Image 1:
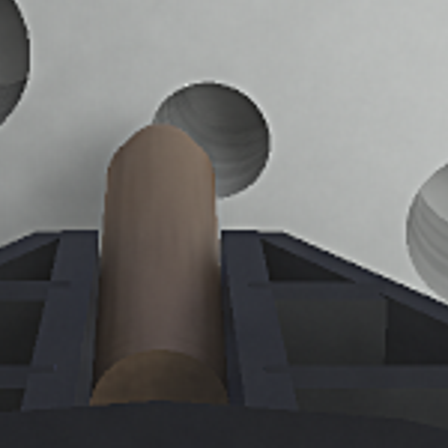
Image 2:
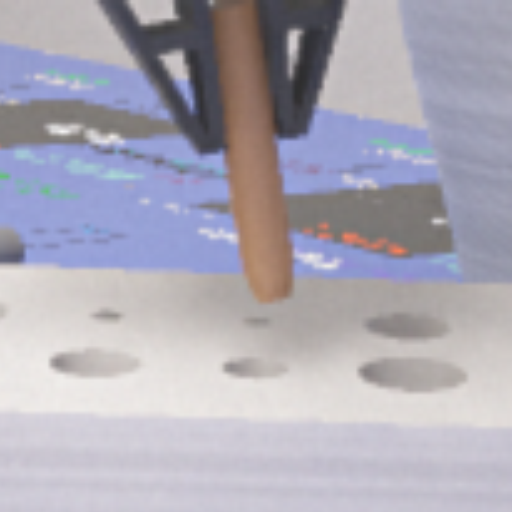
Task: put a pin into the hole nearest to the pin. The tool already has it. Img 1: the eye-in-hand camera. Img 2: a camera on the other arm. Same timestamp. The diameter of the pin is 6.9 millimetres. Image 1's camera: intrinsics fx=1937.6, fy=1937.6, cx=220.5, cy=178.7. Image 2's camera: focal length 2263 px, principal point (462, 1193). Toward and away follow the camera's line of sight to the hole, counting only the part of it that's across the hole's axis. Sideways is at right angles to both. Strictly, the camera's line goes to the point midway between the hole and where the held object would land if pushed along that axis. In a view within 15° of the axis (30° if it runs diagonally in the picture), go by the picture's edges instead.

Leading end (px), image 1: (160, 157)
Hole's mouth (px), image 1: (209, 141)
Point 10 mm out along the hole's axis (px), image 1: (190, 186)
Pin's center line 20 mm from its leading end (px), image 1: (160, 290)
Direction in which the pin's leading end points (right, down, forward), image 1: [-0.03, -0.38, 0.92]
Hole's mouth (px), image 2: (254, 368)
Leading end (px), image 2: (273, 297)
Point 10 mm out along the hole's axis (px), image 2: (254, 289)
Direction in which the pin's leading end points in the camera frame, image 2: [0.11, 0.80, 0.59]
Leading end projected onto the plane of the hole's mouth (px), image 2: (273, 371)
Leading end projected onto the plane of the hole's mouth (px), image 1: (180, 116)
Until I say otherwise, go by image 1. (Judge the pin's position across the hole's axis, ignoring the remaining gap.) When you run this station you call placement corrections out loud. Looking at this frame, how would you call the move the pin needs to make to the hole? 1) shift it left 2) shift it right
2
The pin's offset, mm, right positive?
-2.6 mm
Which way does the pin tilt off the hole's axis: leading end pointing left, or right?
Left
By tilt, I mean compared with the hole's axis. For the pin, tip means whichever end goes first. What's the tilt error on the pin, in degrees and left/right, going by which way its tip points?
9° left
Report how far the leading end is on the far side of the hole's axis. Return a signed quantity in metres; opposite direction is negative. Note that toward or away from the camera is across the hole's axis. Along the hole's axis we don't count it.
-0.0008
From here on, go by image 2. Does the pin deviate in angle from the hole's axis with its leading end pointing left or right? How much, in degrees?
9 deg right
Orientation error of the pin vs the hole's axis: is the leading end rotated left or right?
Right
